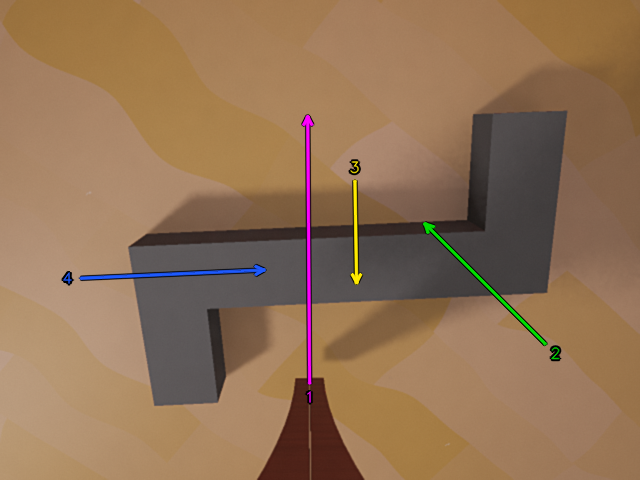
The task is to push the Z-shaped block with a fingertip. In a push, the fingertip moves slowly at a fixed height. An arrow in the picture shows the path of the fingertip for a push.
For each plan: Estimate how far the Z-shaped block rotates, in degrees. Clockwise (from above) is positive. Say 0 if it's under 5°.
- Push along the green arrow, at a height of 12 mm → -19
